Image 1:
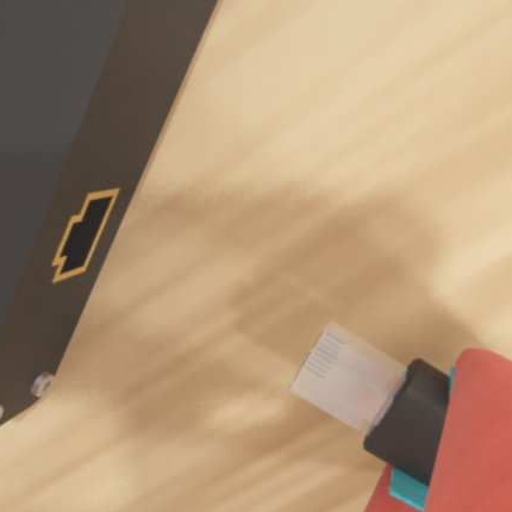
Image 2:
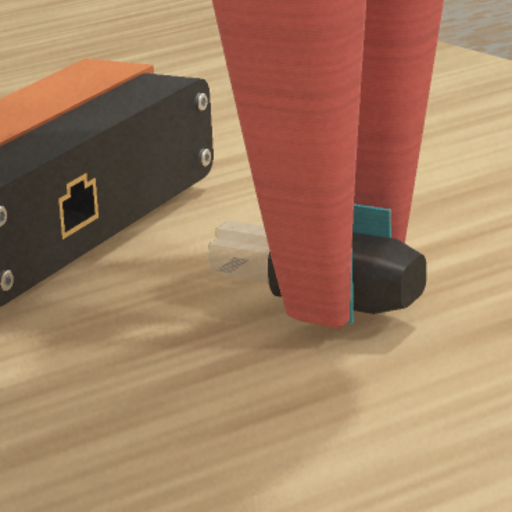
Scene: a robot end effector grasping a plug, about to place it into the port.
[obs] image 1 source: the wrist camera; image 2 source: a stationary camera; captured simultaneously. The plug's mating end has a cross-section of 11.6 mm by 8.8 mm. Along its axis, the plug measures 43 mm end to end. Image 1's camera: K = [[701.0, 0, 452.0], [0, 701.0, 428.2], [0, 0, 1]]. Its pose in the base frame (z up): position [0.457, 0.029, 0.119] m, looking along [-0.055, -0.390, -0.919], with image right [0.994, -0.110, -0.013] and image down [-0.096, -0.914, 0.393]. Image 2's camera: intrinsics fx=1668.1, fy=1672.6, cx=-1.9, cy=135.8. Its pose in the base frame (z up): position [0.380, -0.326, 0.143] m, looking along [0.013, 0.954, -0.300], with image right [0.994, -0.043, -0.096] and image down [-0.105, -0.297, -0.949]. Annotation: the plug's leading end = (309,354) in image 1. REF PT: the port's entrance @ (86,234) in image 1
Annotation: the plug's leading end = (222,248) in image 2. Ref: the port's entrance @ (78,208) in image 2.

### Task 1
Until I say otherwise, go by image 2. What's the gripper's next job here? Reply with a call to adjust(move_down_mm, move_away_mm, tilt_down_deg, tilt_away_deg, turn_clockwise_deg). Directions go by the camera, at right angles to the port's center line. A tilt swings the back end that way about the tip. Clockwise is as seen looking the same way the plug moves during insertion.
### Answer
adjust(-3.7, -1.7, 0, 1, 0)
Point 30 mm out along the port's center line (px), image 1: (270,342)
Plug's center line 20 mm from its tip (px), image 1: (414,417)
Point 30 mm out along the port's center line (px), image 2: (197,226)
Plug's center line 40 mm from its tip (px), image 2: (401,279)
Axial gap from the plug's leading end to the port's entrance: 35.8 mm
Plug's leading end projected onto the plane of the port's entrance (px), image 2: (80,225)
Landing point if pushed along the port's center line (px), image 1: (99,230)
